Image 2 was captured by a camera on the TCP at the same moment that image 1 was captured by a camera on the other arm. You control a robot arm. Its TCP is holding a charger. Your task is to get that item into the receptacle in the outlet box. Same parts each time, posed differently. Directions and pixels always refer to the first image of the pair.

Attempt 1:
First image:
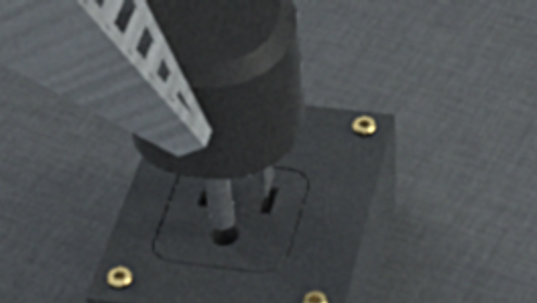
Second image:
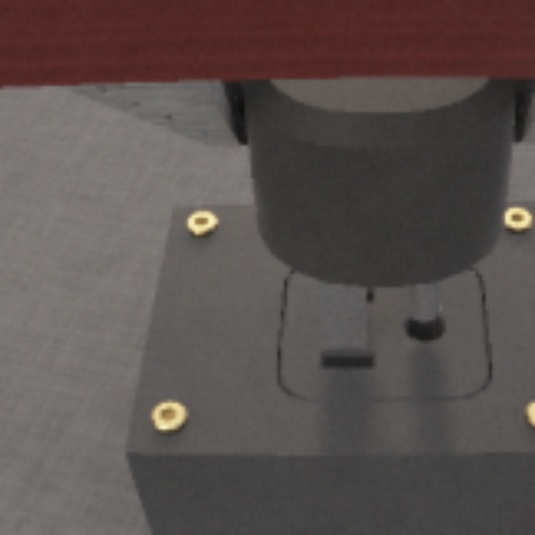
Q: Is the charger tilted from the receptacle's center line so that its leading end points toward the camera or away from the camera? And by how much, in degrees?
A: 0°

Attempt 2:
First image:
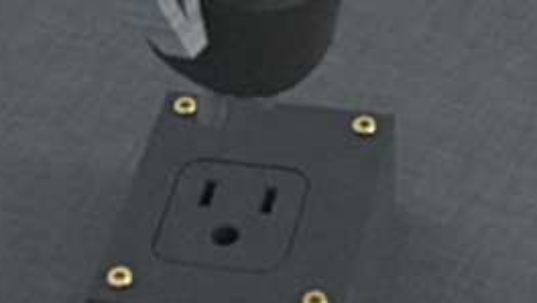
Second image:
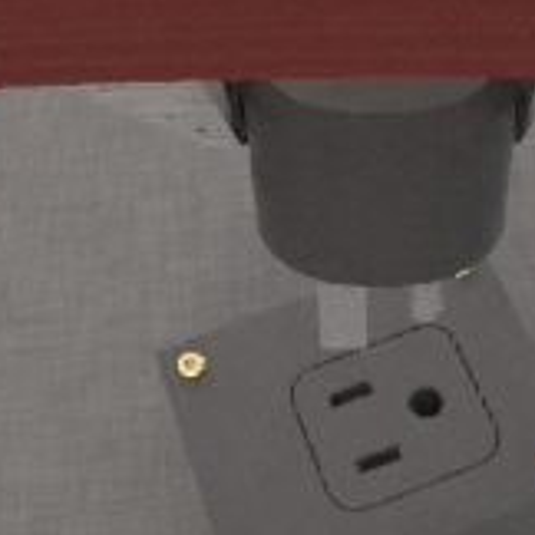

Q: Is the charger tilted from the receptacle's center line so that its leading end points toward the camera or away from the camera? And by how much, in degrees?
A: away, 13°

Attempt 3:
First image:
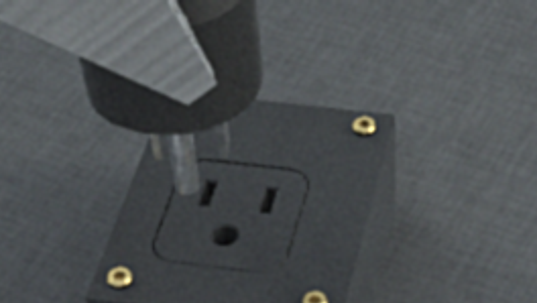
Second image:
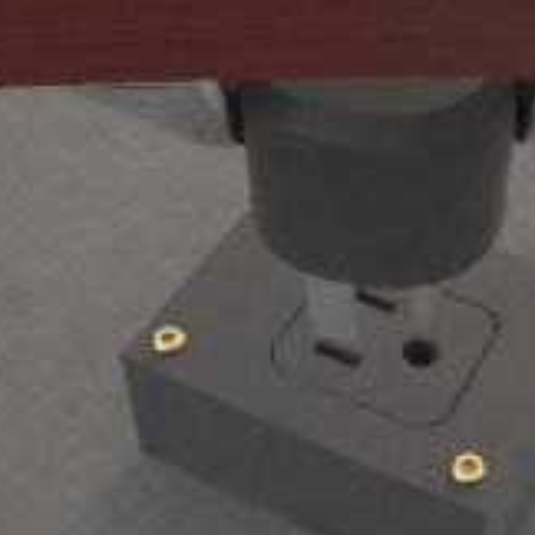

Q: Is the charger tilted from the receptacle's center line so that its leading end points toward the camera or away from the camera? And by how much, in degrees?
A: toward, 2°
